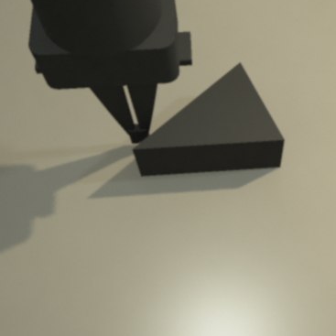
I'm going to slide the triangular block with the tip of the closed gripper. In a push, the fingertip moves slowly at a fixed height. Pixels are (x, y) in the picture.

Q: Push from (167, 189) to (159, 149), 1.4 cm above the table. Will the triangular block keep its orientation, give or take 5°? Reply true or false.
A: false
